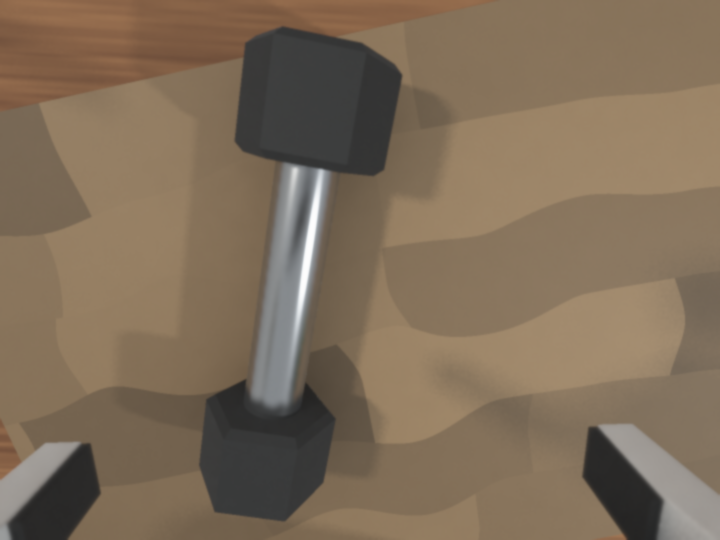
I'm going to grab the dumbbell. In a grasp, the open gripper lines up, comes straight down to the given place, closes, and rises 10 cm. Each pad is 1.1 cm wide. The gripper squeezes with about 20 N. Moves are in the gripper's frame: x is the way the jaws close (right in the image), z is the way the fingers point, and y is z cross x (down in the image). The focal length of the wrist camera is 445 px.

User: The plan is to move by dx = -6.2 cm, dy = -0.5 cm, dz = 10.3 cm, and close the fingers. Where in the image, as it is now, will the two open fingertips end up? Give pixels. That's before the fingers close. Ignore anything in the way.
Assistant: (80, 289) and (307, 282)

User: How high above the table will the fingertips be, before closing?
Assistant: 1.7 cm

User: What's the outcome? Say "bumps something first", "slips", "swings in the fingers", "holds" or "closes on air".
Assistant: bumps something first
